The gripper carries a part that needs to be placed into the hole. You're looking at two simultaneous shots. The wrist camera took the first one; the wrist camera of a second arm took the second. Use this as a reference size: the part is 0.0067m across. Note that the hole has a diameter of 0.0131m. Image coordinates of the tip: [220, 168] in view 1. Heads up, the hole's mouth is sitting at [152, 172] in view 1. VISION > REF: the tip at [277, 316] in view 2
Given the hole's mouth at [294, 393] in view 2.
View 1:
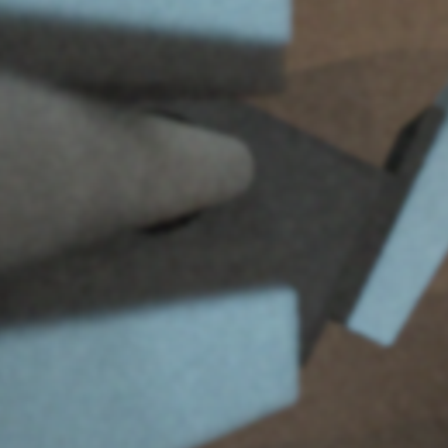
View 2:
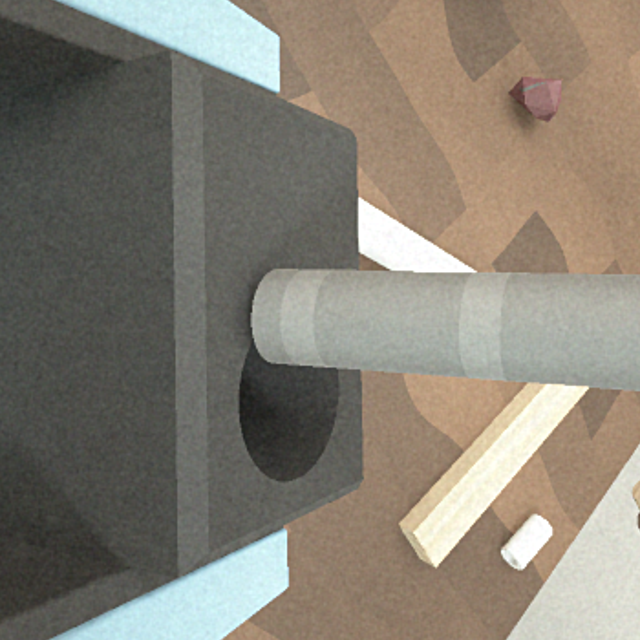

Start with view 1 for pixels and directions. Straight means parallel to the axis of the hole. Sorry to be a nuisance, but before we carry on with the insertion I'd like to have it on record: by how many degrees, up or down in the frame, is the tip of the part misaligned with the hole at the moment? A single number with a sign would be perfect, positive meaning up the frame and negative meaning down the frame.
+4°

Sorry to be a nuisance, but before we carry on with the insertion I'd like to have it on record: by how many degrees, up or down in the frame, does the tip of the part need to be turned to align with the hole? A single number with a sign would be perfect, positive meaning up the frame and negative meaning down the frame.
-4°

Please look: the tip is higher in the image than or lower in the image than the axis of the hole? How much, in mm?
0 mm

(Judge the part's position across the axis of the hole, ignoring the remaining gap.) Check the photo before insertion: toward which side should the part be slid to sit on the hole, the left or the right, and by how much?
The left, 7 mm

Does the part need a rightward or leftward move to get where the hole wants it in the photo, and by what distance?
Leftward, 7 mm

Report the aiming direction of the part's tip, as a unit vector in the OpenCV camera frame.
[-0.11, 0.00, 0.99]

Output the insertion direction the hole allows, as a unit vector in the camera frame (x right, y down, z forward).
[-0.20, 0.06, 0.98]

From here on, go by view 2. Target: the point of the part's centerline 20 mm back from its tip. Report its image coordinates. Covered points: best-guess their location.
[565, 329]

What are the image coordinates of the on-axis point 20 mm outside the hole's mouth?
[557, 406]

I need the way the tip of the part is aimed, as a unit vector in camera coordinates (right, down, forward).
[-0.93, -0.03, 0.37]

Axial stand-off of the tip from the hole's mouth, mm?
1 mm

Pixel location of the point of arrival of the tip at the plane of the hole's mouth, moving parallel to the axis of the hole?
[266, 316]

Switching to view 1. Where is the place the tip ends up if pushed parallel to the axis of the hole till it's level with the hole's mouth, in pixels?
[220, 168]
